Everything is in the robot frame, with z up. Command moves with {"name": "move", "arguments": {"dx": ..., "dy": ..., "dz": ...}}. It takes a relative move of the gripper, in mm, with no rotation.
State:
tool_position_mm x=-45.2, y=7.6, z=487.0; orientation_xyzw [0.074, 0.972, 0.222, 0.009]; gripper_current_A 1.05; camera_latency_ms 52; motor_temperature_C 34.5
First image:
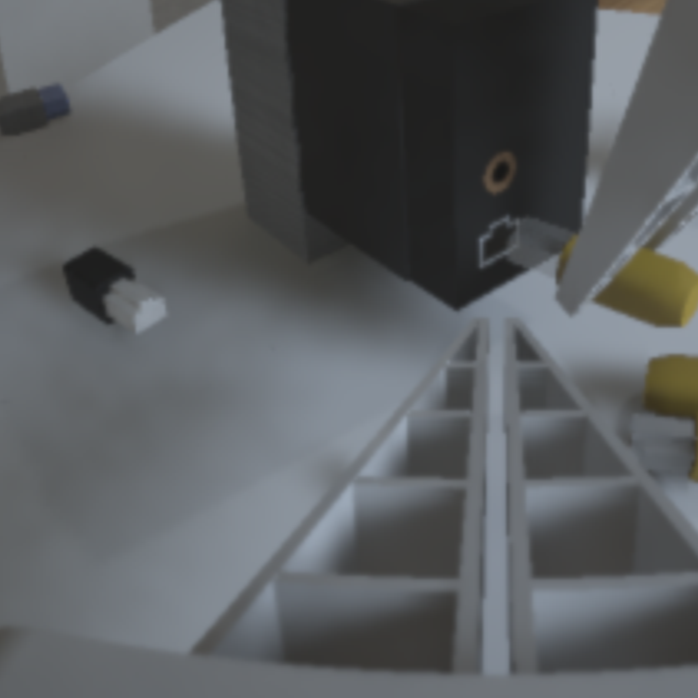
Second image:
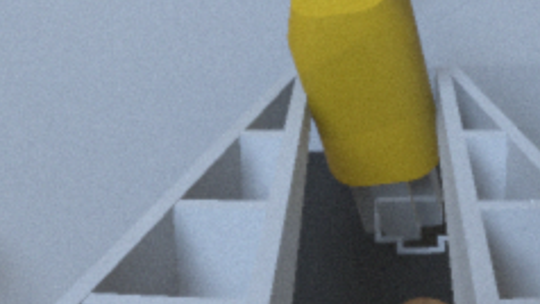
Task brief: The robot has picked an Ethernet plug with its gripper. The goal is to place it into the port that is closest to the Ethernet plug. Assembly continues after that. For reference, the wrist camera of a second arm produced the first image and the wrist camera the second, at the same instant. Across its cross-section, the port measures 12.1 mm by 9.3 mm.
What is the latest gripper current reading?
1.05 A
